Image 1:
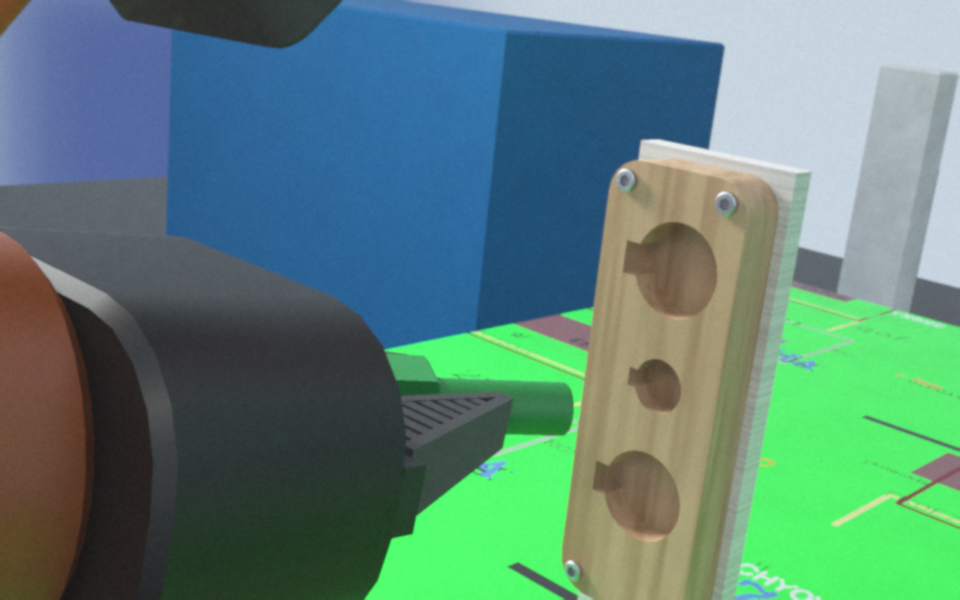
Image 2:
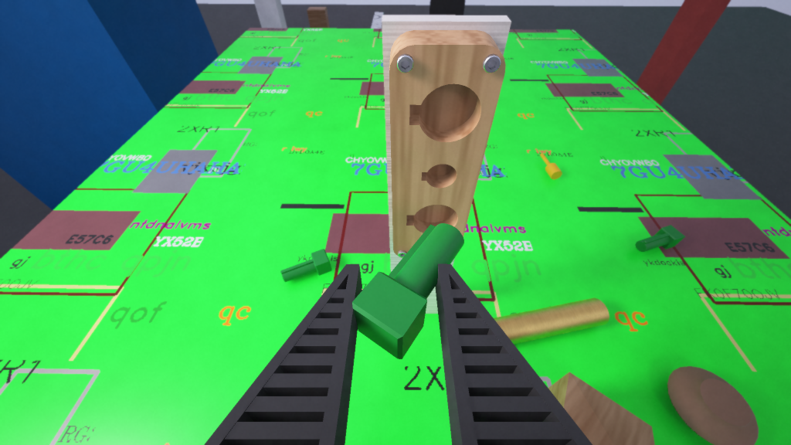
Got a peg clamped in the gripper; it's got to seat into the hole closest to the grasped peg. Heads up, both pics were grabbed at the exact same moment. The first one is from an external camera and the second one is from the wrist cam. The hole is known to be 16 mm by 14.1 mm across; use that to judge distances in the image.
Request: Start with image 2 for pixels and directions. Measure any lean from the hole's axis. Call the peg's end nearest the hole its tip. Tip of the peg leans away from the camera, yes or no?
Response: Yes
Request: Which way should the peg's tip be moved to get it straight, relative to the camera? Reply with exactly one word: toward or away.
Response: toward
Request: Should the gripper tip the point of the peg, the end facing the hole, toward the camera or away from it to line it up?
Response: Toward the camera
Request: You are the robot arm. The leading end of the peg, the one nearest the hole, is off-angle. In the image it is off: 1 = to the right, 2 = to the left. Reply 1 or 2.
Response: 1
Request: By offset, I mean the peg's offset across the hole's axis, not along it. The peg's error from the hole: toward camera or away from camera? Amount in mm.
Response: Toward camera, 1.4 mm.
